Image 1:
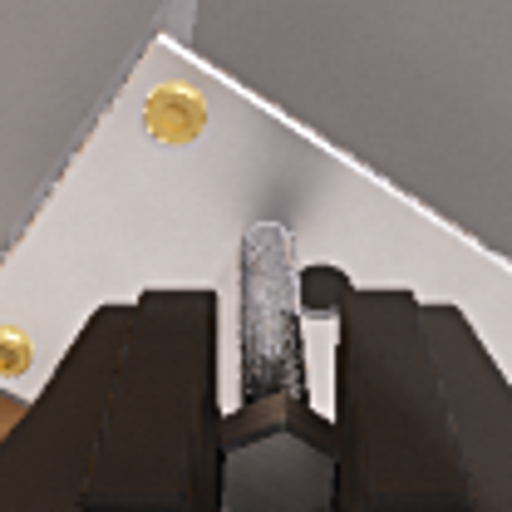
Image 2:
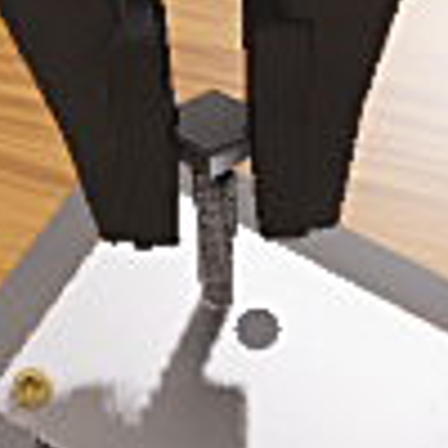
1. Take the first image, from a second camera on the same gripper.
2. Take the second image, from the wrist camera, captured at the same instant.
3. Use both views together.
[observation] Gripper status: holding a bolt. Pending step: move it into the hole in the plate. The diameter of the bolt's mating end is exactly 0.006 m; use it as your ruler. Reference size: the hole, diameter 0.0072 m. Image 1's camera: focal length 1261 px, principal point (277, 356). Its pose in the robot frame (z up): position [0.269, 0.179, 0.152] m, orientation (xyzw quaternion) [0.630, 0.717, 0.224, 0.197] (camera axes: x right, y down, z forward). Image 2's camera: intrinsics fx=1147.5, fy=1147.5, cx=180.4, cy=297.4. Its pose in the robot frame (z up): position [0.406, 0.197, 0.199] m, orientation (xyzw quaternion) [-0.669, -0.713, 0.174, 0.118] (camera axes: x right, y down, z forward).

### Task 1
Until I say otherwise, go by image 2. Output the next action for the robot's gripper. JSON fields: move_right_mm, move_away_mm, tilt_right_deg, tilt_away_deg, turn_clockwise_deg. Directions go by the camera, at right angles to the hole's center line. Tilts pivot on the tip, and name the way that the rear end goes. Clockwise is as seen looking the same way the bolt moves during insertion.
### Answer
{"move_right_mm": 5.8, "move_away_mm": -5.8, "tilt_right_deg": -1, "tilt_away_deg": -5, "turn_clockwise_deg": 0}
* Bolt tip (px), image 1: (268, 245)
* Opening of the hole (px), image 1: (320, 292)
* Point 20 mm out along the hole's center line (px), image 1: (326, 403)
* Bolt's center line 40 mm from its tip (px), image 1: (277, 459)
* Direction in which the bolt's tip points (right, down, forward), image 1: [-0.02, -0.49, 0.87]
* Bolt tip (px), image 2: (218, 295)
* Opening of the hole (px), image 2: (257, 329)
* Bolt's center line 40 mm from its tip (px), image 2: (212, 136)
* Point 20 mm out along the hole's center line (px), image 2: (256, 273)
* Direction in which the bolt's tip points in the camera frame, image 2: [0.05, 0.49, 0.87]
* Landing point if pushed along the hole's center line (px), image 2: (218, 296)
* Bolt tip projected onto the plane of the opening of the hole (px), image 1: (268, 243)
